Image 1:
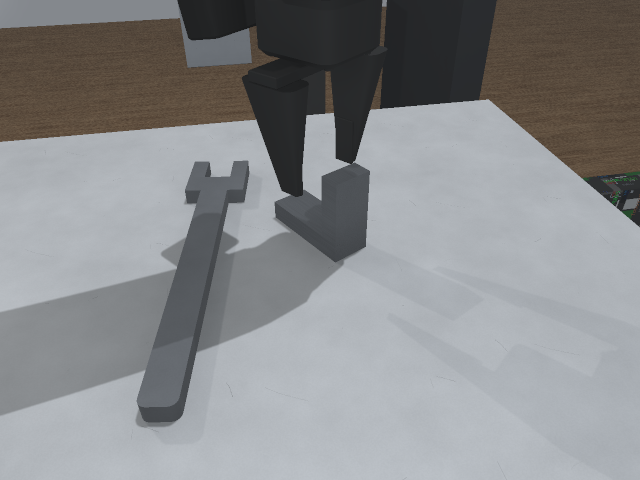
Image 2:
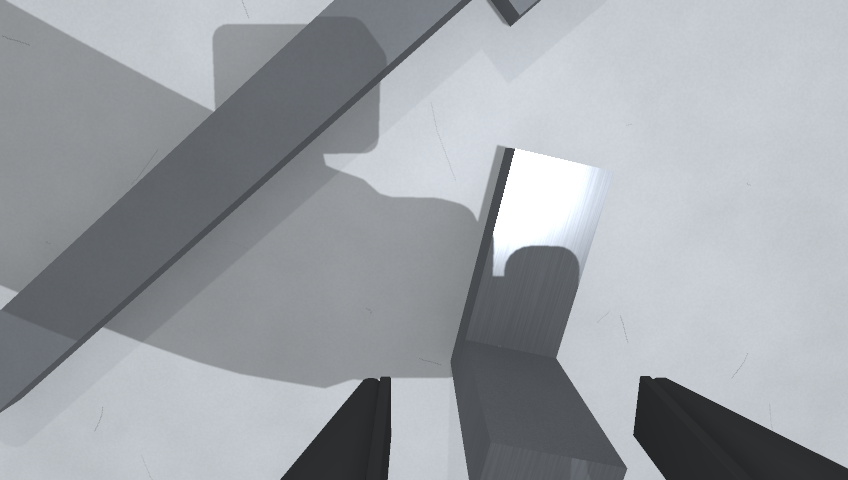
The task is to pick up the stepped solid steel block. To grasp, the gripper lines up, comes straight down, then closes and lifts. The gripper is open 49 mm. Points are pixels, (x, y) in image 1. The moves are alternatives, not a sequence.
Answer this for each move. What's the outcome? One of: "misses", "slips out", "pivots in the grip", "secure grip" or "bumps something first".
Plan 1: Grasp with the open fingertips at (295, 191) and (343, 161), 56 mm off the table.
slips out
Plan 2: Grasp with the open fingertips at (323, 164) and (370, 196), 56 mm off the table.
secure grip
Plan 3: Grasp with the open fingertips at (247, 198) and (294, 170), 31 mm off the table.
misses
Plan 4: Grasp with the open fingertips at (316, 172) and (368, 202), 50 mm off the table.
secure grip
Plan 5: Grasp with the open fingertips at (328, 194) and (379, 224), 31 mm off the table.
secure grip
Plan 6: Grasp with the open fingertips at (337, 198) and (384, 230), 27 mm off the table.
secure grip
